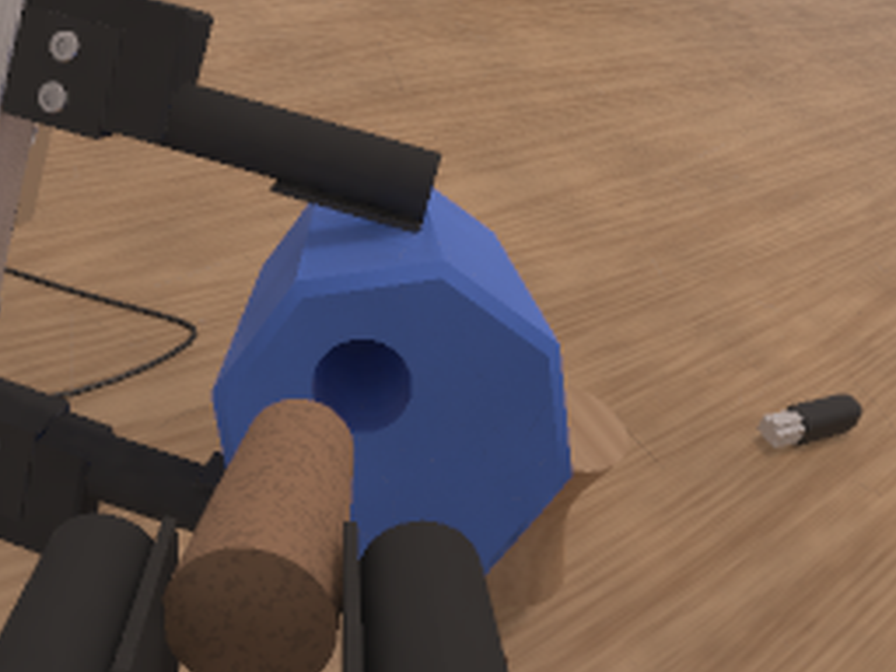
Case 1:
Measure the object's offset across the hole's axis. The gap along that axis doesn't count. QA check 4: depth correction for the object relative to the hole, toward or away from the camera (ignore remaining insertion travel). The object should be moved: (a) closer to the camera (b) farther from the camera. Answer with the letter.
b
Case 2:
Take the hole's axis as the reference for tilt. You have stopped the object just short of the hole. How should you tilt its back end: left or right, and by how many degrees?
Right, 3°
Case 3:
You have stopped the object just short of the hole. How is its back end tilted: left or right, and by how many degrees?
Left, 3°
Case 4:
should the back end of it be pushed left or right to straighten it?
right
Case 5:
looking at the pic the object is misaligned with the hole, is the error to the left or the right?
to the left
